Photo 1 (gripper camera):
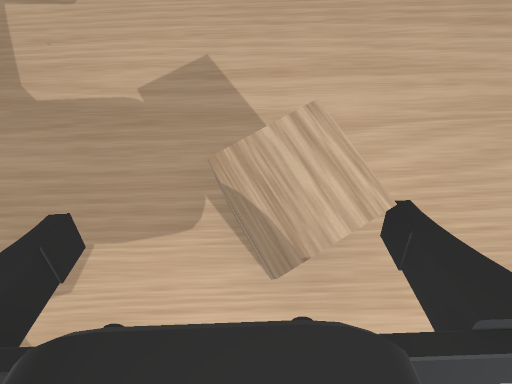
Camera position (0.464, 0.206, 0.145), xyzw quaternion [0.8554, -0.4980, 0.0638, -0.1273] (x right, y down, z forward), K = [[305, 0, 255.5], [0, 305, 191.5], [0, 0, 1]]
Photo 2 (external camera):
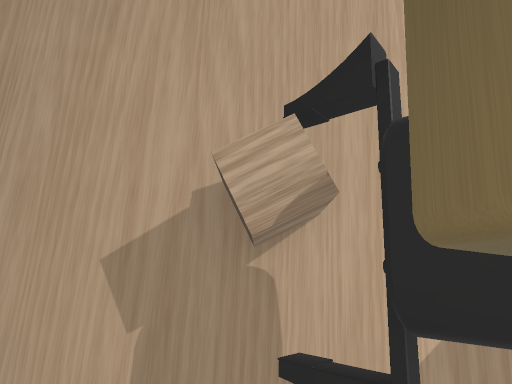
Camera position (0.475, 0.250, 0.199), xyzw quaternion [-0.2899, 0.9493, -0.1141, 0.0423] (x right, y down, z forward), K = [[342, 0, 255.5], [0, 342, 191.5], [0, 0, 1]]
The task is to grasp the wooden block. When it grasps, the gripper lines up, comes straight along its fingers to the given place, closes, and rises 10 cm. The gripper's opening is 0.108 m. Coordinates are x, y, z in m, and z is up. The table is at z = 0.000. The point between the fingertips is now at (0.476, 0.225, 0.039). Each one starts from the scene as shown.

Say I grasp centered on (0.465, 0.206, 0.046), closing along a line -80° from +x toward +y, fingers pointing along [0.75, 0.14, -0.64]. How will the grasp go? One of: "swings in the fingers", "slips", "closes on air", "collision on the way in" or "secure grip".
slips

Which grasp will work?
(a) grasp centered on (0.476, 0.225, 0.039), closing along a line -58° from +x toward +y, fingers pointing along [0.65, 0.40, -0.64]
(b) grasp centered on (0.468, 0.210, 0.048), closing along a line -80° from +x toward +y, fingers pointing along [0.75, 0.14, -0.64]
(a)

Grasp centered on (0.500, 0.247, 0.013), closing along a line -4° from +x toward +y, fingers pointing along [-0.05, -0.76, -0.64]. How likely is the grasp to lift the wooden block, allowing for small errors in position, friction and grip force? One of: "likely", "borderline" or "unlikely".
unlikely

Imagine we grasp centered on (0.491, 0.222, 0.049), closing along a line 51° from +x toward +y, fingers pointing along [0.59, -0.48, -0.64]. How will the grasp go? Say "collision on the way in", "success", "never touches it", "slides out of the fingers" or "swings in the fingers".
success

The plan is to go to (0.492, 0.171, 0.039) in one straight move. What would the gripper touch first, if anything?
Nothing

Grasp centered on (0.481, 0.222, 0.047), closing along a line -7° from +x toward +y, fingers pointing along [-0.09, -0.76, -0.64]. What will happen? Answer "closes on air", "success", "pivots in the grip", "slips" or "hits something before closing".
success
